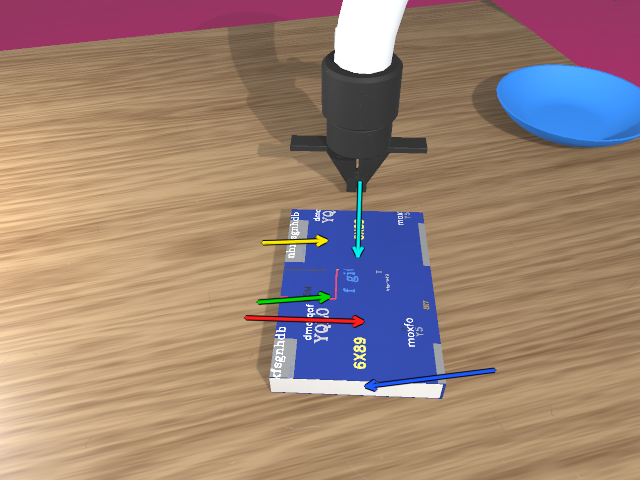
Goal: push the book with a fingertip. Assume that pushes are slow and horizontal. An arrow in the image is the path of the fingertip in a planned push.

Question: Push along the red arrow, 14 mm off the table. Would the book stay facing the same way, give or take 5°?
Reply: No

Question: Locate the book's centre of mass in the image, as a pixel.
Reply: (356, 290)
